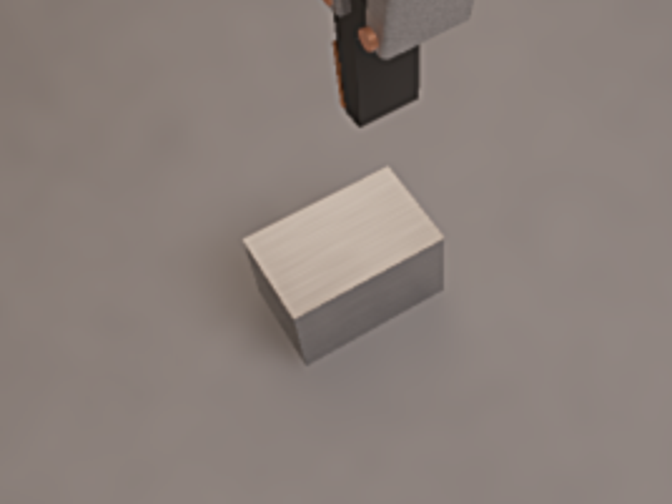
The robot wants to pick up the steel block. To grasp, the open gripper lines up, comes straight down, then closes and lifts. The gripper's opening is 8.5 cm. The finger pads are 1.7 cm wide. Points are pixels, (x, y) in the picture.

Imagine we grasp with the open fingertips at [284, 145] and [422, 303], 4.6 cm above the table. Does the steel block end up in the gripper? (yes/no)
no
